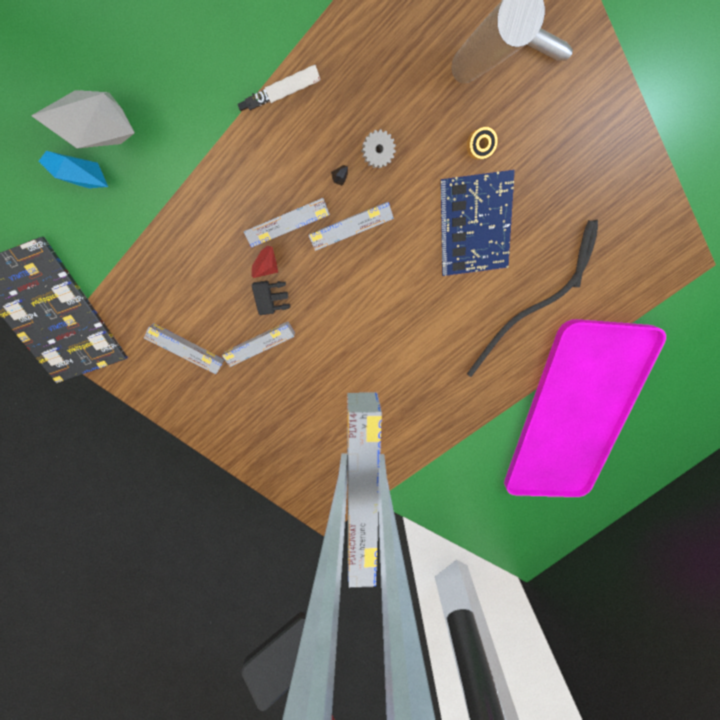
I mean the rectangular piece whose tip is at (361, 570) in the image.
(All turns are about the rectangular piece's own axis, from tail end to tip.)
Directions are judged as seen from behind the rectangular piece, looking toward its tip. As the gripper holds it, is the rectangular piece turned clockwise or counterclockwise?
counterclockwise

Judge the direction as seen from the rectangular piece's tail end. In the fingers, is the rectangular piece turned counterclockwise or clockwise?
counterclockwise
